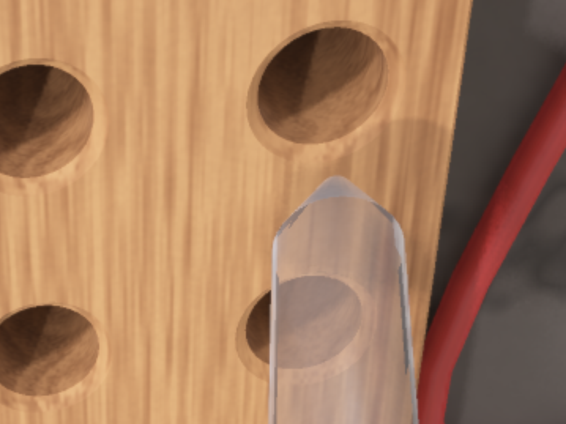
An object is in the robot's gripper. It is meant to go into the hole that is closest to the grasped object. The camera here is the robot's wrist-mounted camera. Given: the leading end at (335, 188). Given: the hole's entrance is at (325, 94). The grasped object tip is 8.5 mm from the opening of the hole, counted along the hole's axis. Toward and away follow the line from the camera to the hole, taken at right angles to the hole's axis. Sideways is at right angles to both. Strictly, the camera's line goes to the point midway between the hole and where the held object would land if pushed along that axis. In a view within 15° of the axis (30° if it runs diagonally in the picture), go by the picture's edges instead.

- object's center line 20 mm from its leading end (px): (339, 312)
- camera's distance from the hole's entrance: 17.9 cm
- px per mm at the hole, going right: 11.0
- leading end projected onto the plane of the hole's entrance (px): (316, 143)
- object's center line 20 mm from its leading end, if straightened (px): (386, 310)
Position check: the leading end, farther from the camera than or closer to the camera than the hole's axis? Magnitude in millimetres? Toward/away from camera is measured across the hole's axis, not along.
5 mm farther
